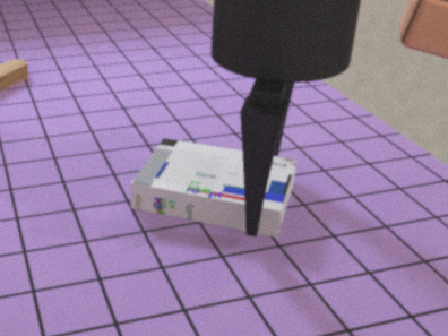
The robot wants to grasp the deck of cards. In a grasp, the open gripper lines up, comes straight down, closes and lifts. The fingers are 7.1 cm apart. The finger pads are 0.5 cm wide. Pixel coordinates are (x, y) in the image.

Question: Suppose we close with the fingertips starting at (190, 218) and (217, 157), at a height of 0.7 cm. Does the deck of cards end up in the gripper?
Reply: Yes
